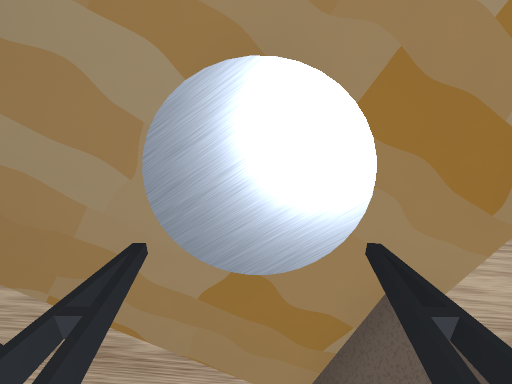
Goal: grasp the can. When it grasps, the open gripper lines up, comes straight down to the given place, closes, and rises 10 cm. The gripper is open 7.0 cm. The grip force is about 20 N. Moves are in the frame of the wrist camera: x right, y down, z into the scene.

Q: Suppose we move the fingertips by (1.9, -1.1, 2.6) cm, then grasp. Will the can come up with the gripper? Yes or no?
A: No

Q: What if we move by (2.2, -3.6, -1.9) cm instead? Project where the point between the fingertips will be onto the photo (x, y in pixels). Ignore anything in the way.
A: (343, 120)

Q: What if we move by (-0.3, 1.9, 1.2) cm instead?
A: (248, 294)

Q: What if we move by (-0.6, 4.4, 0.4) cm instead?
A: (237, 377)

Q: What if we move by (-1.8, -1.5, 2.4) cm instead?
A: (212, 200)

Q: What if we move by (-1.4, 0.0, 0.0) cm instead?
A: (211, 248)

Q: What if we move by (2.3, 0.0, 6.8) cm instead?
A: (297, 224)

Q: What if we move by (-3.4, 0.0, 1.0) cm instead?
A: (160, 242)
